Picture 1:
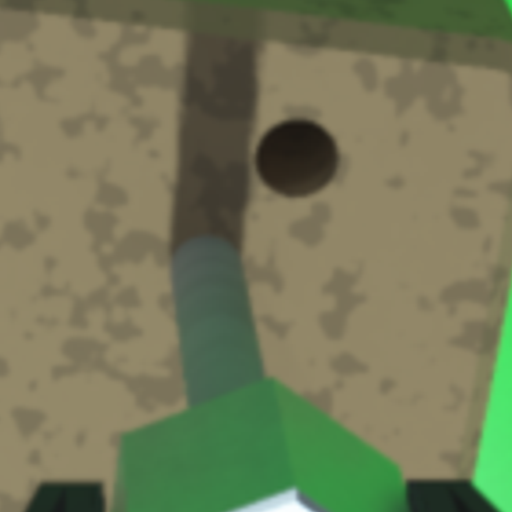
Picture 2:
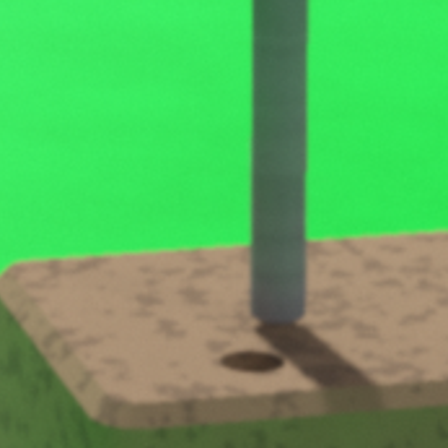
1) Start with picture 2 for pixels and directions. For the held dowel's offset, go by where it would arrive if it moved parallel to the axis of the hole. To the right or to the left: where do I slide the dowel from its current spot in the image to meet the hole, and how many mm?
To the left, 2.3 mm
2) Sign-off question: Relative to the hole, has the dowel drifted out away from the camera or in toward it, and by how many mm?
Out away from the camera, 10.4 mm
